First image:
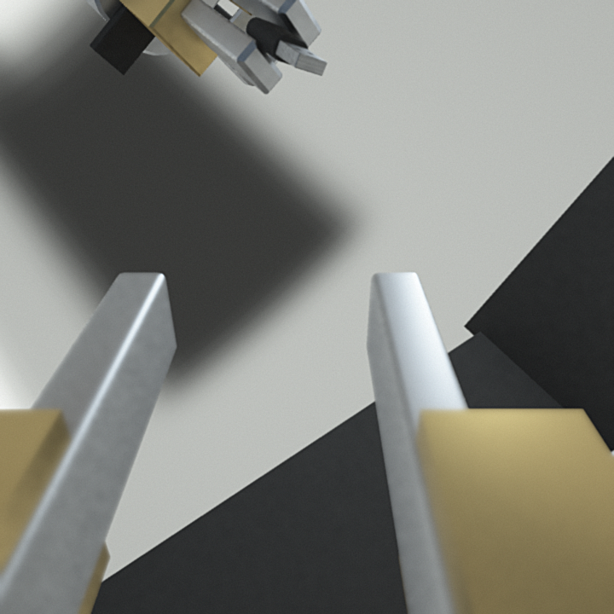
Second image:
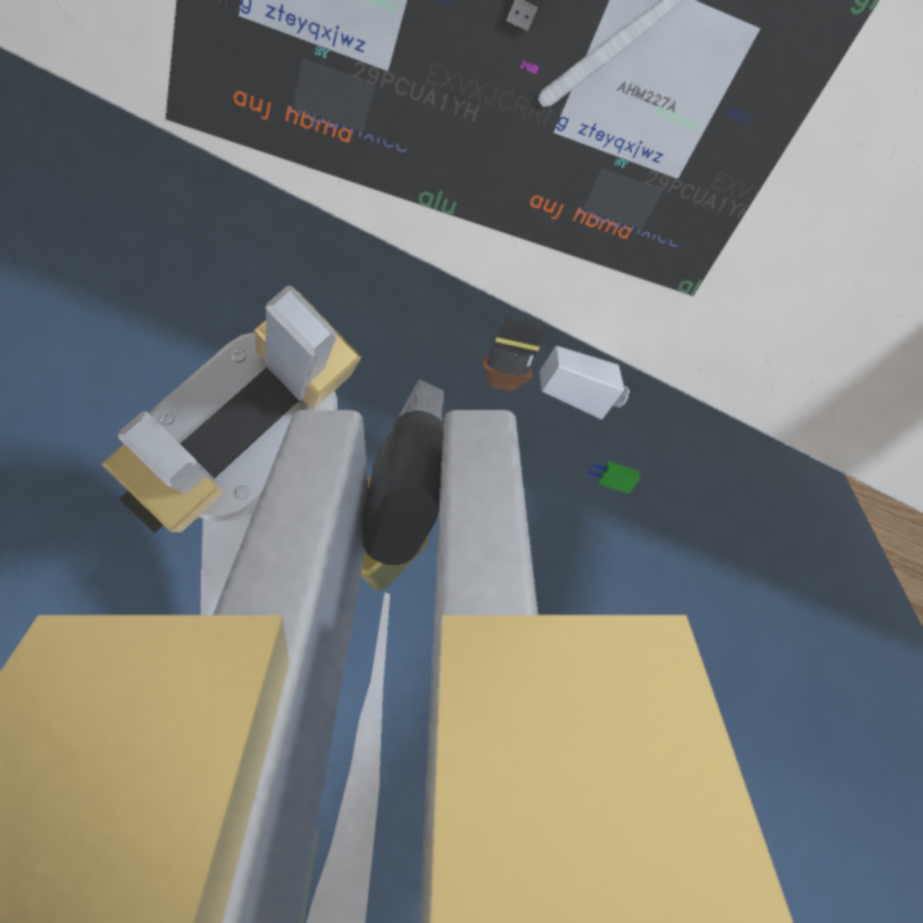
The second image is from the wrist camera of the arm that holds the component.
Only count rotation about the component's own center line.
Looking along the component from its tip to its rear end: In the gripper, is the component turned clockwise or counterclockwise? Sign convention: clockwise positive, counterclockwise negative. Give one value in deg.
-27.3
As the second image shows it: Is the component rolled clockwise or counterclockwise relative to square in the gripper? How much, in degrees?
clockwise, 27.3°
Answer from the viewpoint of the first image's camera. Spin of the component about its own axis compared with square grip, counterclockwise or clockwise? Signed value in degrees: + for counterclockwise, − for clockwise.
27.3
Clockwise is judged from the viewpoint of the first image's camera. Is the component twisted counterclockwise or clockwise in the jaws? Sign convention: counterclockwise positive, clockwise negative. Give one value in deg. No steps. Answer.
27.3
